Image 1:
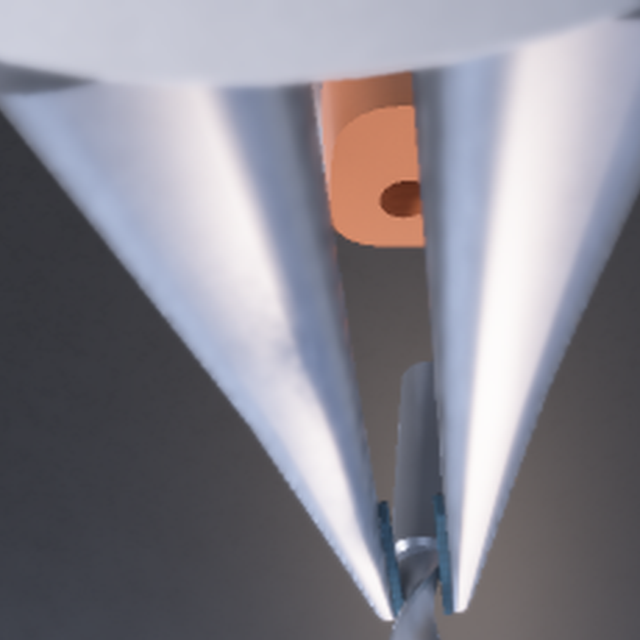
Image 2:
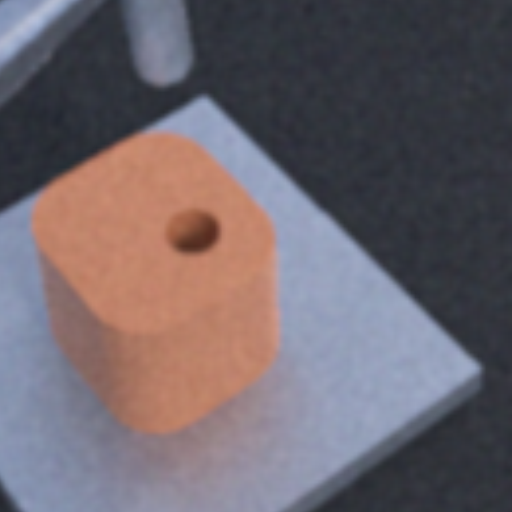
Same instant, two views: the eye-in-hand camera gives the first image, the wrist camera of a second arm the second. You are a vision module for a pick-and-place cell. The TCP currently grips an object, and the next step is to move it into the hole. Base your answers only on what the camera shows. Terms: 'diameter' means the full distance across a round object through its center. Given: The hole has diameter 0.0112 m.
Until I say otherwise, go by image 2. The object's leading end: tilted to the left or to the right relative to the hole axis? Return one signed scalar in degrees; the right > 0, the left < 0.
3
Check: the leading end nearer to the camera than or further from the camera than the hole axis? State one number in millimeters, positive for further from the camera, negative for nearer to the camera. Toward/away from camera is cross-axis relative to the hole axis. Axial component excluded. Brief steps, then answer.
Image 2: leading end at [163, 62], hole at [192, 231]
Image 1: leading end at [430, 378], hole at [406, 199]
Let g be the gap along the axis, d the offset away from image 2's camera, and s the offset to the right in image 2
s ≈ -2.5 mm
In image 2 it looks 29.8 mm out along the axis: 0.61 g + 0.79 d = 29.8
In image 1 it looks -0.1 mm across the axis (right is positive): 0.74 d - 0.68 s = -0.1
Solving: g = 52.0 mm, d = -2.4 mm
Final answer: -2.4
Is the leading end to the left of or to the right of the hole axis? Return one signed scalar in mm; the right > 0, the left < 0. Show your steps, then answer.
Leading end at [163, 62], hole at [192, 231]
Gap along the axis ≈ 51.9 mm
Pushed straight in, it lands at [181, 242]
Its miss has a component of 12.6 px to the left
Scale that way ≈ 5.05 px/mm
Offset = 12.6 / 5.05 = 2.5 mm
Final answer: -2.5
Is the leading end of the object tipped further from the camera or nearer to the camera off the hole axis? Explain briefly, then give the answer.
If it were straight, the object would be seen about 43° from end-on
It's seen about 31° from end-on
Its tail end leans 43 - 31 = 12° nearer to the camera, so its leading end points further from the camera
Final answer: further
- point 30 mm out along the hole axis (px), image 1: [420, 302]
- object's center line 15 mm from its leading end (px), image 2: [155, 17]
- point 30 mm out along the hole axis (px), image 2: [183, 131]
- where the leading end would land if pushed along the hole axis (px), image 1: [404, 188]
